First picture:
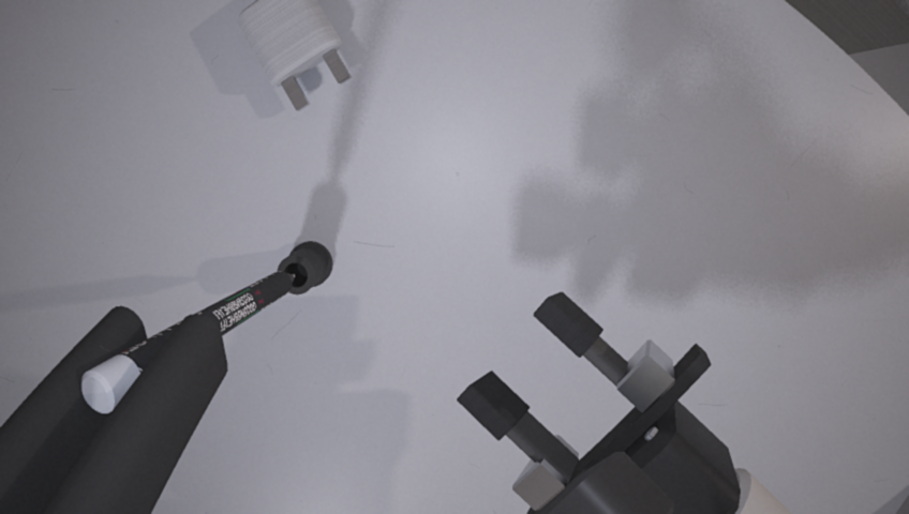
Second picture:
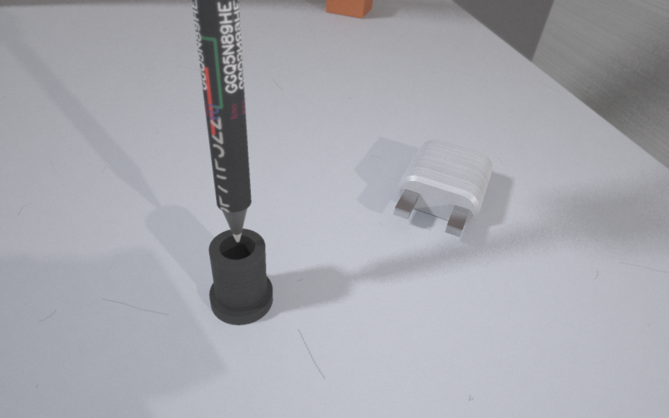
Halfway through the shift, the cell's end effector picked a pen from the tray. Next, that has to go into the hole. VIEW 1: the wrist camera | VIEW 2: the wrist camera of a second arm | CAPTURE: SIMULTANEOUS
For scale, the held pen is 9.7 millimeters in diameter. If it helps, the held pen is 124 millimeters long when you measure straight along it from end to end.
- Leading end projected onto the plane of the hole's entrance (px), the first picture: [295, 274]
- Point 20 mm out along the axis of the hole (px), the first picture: [280, 286]
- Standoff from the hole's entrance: 2.4 mm
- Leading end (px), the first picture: [293, 275]
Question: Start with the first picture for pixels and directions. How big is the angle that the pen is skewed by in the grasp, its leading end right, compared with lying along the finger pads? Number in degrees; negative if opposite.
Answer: +5
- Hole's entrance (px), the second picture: [237, 247]
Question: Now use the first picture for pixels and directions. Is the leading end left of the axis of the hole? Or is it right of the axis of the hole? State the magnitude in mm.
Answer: 0.0 mm
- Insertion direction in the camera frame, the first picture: [0.00, -0.19, 0.98]
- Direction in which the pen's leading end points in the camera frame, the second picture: [-0.06, 0.81, 0.58]
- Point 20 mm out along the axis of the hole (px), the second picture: [232, 196]
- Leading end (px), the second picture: [237, 241]
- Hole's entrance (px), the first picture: [295, 275]
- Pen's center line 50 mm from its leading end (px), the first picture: [241, 305]
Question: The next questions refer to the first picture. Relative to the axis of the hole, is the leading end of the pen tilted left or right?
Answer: Right
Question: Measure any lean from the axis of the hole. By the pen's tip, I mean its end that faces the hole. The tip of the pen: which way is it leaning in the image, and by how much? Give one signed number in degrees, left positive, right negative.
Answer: -3°
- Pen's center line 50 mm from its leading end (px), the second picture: [222, 81]
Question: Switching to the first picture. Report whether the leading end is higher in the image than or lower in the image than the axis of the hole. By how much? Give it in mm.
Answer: Higher, 0.3 mm
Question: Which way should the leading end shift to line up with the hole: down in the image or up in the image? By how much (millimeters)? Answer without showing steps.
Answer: Down, 0.3 mm
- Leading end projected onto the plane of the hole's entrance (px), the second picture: [238, 246]
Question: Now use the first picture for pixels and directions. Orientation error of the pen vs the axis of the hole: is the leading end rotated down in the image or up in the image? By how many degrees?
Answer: Down, 1 deg
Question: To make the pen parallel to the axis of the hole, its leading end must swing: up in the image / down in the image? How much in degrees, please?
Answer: Up, 1 deg
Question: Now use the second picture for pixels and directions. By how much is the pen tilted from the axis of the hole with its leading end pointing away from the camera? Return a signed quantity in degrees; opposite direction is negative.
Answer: -4
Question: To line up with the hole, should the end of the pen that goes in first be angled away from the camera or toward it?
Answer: away
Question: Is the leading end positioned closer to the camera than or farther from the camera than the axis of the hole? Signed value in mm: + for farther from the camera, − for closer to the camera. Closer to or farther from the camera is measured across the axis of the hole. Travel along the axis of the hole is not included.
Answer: +0.1
